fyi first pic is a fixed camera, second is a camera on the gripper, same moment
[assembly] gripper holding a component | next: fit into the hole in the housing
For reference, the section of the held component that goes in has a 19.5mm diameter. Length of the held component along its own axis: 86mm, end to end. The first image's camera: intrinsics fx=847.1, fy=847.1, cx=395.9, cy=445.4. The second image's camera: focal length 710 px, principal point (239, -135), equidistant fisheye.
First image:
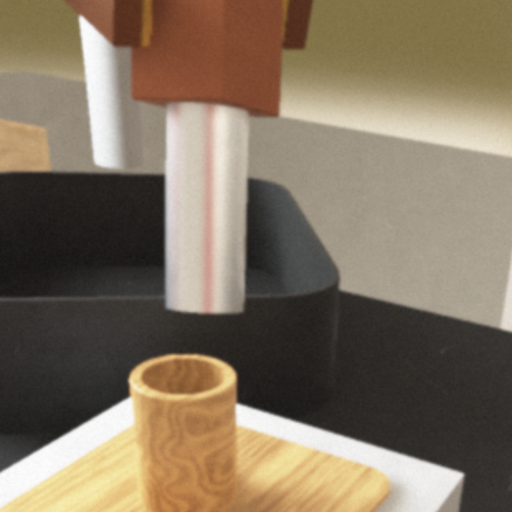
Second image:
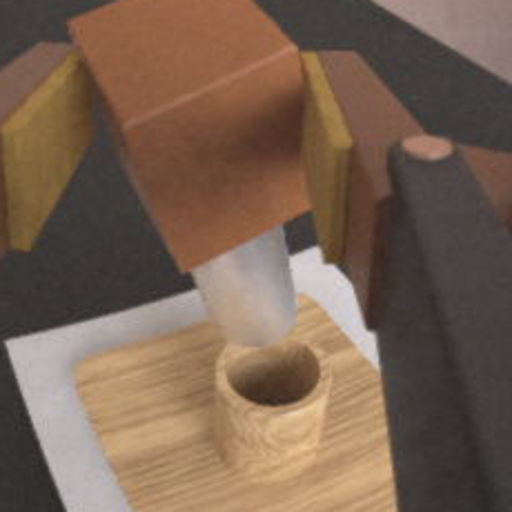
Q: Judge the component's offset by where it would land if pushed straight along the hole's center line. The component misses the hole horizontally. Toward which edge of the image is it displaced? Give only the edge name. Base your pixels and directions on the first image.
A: right
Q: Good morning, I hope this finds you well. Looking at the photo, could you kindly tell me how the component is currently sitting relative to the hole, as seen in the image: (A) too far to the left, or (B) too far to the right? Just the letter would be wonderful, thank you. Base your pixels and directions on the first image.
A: B
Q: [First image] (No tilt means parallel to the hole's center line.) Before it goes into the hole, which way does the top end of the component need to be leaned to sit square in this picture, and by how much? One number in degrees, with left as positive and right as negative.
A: 3°
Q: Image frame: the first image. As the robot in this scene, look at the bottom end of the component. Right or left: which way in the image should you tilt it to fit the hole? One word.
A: right
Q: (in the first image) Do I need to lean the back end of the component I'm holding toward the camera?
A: Yes.
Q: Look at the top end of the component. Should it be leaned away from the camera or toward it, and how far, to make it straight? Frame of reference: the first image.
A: Toward the camera, 16 degrees
